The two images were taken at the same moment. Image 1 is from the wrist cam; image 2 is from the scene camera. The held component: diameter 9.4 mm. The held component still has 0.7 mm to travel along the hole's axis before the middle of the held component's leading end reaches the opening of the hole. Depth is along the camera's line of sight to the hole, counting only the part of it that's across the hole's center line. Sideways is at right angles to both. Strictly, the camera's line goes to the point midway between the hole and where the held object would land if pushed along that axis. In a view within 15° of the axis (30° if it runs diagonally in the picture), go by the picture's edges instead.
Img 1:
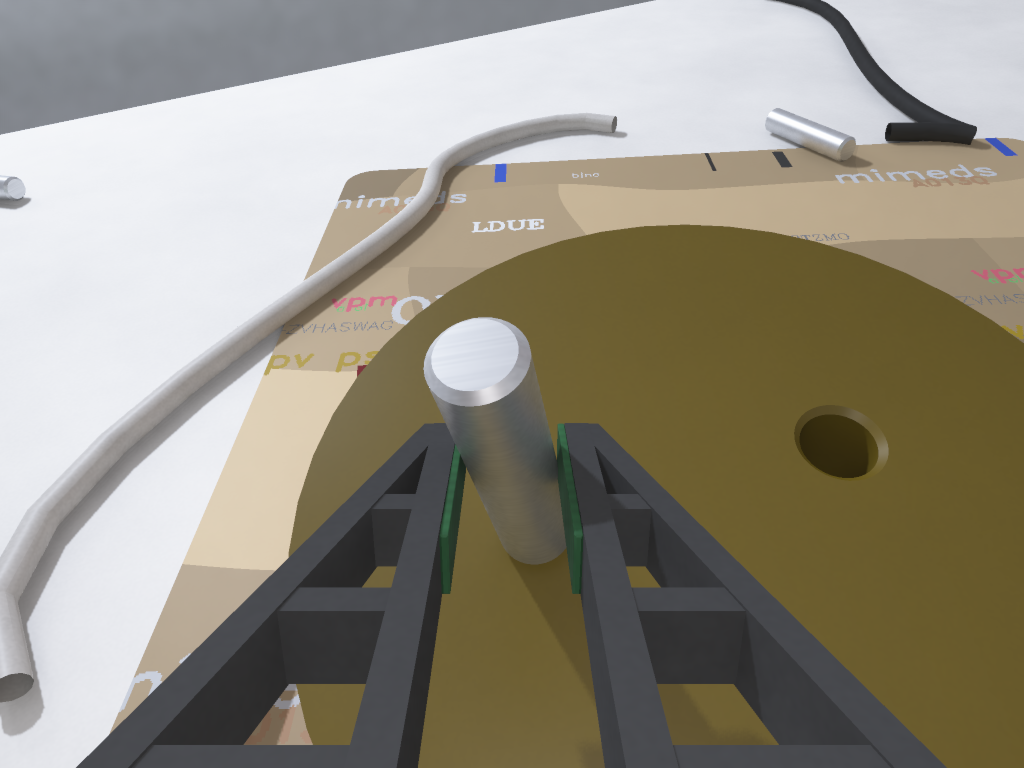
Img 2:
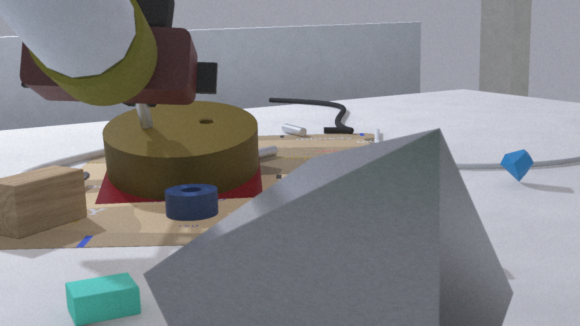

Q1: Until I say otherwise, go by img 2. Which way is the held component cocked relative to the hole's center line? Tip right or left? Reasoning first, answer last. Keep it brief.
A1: Tip at [147, 127]
10 mm back along its center line: [144, 114]
If it were straight, that would be at [146, 114]
The difference has a component of 1.8 px left
At about 1.39 px/mm, that's 1.8 / 1.39 = 1.3 mm
Its tail end leans asin(1.3 / 10) = 7° that way, so its tip points right
=> right

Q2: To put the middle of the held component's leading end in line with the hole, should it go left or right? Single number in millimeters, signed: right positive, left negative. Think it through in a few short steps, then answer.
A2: Tip at [147, 127], hole at [206, 121]
Gap along the axis ≈ 0.7 mm
Pushed straight in, it lands at [147, 127]
Its miss has a component of 59.7 px left
Scale that way ≈ 1.36 px/mm
Offset = 59.7 / 1.36 = 43.9 mm
=> 43.9

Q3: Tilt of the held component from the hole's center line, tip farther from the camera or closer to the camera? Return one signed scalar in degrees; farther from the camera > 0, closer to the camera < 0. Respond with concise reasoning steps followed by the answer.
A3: If it were straight, the held component would be seen about 69° from end-on
It's seen about 67° from end-on
Its tail end leans 69 - 67 = 2° closer to the camera, so its tip points farther from the camera
=> 2

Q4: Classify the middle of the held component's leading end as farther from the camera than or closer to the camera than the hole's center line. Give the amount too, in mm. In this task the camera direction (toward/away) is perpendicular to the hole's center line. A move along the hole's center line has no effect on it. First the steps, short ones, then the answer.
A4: Img 2: tip at [147, 127], hole at [206, 121]
Img 1: tip at [536, 531], hole at [840, 441]
Let g be the gap along the axis, d the offset away from img 2's camera, and s the offset to the right in img 2
s ≈ -44.0 mm
In img 2 it looks -2.2 mm out along the axis: 0.93 g + 0.36 d + 0.01 s = -2.2
In img 1 it looks -25.9 mm across the axis (right is positive): -0.72 d + 0.69 s = -25.9
Solving: g = 0.5 mm, d = -6.2 mm
=> closer, 6.2 mm

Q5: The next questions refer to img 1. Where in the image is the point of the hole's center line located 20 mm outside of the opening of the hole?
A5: [895, 348]

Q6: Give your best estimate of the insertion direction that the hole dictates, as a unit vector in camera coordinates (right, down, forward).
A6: [0.04, 0.59, 0.80]

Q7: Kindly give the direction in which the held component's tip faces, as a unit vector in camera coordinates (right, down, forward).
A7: [0.16, 0.54, 0.83]

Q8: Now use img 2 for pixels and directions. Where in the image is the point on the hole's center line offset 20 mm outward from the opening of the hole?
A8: [205, 95]

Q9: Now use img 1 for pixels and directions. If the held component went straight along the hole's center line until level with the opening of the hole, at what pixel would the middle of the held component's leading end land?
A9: [536, 534]

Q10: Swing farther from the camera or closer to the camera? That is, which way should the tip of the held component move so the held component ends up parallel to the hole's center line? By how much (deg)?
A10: closer, 6°

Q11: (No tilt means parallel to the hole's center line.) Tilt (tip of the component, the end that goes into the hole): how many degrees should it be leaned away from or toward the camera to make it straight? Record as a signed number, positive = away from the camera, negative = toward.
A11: -6°
